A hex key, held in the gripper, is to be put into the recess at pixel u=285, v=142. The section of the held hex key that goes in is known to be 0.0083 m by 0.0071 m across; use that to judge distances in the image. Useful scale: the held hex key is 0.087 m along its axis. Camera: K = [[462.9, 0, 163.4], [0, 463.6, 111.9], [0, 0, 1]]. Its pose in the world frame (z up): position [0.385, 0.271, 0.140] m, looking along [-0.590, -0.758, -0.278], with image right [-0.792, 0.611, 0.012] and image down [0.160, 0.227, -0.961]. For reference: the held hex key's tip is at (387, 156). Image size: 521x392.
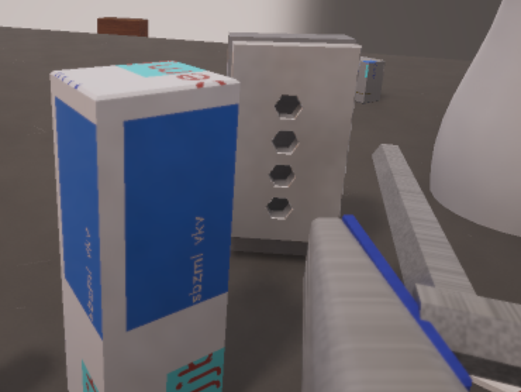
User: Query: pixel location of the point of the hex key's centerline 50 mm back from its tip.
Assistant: (413, 222)
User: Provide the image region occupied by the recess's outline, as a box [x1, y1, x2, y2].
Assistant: [272, 131, 298, 153]
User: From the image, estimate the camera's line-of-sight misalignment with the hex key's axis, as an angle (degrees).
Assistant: 14 degrees
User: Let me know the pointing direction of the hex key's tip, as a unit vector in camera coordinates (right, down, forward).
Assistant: [0.36, -0.14, 0.92]
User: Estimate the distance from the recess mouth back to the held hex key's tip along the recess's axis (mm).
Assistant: 19.9 mm
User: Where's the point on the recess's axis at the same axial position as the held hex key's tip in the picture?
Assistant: (295, 165)
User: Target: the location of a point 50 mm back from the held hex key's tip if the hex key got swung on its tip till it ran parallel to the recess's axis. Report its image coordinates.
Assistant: (489, 262)
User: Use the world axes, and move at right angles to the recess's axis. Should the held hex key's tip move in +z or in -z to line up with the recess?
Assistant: -z
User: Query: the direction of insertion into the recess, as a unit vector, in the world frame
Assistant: [-0.69, -0.72, 0.00]
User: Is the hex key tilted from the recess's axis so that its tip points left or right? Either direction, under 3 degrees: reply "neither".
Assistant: right
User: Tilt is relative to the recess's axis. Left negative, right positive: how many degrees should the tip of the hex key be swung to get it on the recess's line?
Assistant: -15°
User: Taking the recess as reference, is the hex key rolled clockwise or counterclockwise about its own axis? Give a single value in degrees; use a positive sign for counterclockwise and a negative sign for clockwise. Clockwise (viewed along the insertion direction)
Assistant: 0
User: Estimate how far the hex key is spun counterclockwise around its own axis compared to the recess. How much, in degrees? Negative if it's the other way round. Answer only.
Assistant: 0
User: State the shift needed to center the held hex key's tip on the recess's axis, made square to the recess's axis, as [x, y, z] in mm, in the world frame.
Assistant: [17.8, -17.1, -4.2]
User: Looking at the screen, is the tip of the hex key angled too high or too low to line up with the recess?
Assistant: Too low
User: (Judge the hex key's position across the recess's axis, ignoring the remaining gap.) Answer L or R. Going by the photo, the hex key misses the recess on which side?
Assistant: R
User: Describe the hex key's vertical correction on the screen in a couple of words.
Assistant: Move it down
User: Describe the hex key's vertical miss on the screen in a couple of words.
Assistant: Too far up
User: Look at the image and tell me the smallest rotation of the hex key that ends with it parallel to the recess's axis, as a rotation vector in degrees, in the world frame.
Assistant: [-5, 5, 15]
